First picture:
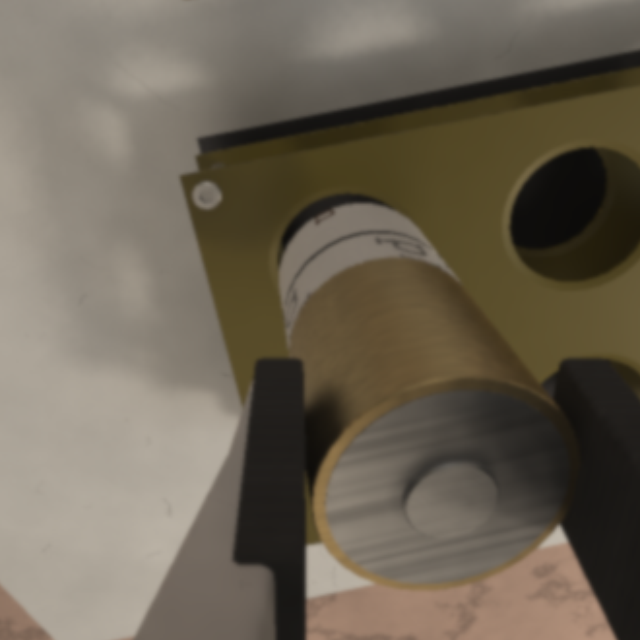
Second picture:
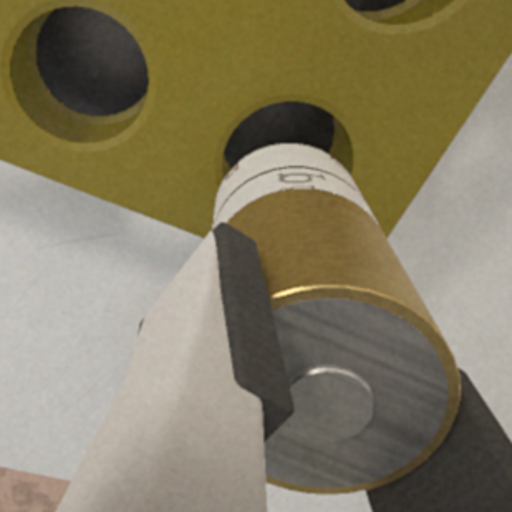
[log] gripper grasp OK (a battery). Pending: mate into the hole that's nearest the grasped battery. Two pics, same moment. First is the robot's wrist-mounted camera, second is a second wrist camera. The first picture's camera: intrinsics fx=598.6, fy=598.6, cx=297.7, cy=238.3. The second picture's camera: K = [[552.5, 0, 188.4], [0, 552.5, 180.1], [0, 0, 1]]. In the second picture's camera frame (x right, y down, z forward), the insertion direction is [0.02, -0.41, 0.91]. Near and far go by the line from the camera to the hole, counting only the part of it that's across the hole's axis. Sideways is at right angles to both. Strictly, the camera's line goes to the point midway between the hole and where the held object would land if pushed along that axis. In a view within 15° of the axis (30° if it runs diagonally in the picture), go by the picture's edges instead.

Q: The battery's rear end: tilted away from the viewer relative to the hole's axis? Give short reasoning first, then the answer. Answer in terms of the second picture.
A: Tip at [286, 212]
50 mm back along its center line: [314, 346]
If it were straight, that would be at [332, 368]
The difference has a component of 24.8 px toward the viewer
At about 5.29 px/mm, that's 24.8 / 5.29 = 4.7 mm
Its rear end leans asin(4.7 / 50) = 5° that way, so its tip points away from the viewer
Answer: no
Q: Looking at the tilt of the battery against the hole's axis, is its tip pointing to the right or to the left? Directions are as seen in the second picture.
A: right
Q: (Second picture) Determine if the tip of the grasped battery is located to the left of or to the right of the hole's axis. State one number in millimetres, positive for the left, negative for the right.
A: 3.8
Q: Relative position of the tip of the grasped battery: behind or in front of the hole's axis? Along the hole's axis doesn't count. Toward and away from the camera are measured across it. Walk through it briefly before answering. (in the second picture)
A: The second picture: tip at [286, 212], hole at [287, 165]
The first picture: tip at [355, 276], hole at [346, 261]
Let g be the gap along the axis, d the offset away from the second picture's camera, and s the offset to the right in the second picture
s ≈ -3.8 mm
In the second picture it looks 10.0 mm out along the axis: 0.41 g + 0.91 d + 0.03 s = 10.0
In the first picture it looks 3.5 mm out along the axis: 0.38 g - 0.68 d + 0.62 s = 3.5
Solving: g = 19.5 mm, d = 2.3 mm
Answer: behind
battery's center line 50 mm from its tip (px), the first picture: [422, 432]
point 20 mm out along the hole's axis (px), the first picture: [353, 296]
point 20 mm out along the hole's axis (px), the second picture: [300, 200]
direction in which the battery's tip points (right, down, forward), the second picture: [0.08, -0.34, 0.94]
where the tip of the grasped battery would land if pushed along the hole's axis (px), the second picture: [276, 177]
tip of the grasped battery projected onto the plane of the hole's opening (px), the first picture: [348, 244]
